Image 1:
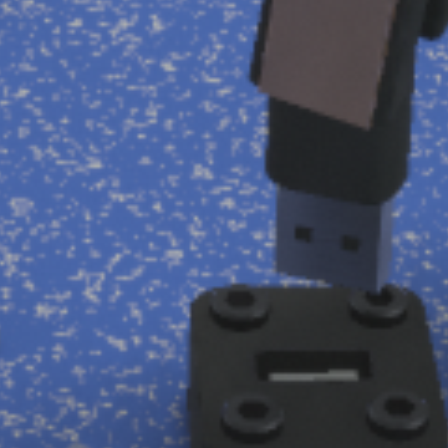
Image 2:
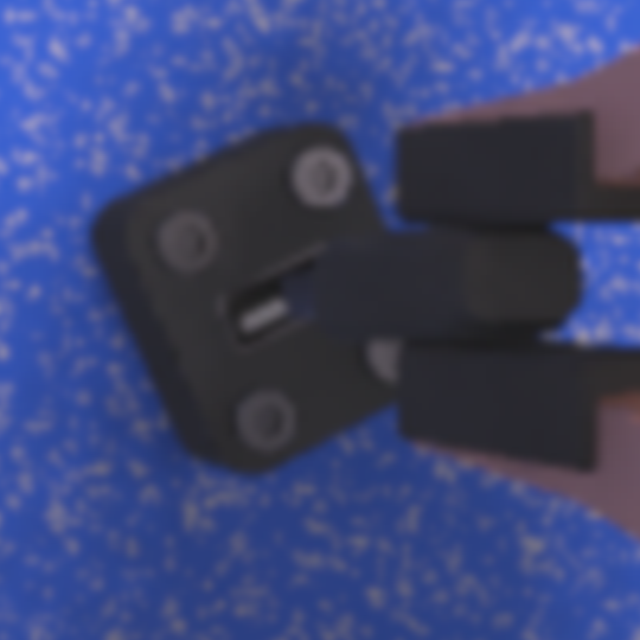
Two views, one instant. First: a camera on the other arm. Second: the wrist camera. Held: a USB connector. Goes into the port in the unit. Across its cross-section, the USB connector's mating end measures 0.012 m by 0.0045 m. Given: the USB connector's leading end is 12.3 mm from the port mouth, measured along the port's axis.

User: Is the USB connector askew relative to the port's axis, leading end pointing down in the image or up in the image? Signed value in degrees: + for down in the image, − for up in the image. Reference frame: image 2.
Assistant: 3.6

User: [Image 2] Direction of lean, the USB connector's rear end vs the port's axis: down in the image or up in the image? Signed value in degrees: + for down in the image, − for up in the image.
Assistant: -3.6

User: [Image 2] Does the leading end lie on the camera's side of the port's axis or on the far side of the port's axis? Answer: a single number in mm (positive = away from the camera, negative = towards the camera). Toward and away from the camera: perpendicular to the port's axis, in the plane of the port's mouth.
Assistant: 1.2

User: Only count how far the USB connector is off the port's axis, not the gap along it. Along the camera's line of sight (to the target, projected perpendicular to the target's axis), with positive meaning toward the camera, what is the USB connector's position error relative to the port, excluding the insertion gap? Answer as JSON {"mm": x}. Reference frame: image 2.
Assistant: {"mm": -1.2}

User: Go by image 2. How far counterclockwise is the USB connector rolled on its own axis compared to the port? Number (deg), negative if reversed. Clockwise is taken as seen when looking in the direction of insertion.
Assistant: -24.3

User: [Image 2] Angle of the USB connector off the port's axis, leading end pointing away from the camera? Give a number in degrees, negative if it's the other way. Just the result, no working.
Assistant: 2.2

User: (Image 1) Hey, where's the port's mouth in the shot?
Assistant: (313, 365)

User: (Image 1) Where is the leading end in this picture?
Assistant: (331, 274)

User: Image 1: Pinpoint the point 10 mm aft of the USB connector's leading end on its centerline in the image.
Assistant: (335, 194)

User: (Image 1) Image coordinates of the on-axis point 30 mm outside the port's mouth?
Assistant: (327, 137)

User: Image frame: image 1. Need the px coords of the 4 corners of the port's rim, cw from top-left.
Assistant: (254, 352), (368, 350), (373, 379), (257, 381)

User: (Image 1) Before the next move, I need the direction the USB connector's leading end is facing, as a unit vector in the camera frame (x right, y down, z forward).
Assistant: [-0.05, 0.89, 0.45]

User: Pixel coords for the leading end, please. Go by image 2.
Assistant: (340, 295)

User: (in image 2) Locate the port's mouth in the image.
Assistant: (284, 297)

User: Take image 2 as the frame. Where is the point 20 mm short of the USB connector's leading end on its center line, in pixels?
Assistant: (419, 287)

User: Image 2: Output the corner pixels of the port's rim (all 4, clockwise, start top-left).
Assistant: (220, 301), (326, 248), (346, 293), (241, 347)

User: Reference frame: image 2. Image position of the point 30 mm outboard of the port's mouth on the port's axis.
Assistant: (402, 308)

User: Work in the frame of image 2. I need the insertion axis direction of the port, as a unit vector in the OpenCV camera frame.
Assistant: [-0.39, 0.02, 0.92]

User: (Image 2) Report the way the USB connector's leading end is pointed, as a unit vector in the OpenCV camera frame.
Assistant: [-0.36, 0.09, 0.93]

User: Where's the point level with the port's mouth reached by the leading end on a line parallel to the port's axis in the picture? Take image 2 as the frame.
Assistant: (295, 291)

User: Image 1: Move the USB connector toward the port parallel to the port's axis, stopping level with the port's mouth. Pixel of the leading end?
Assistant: (326, 365)
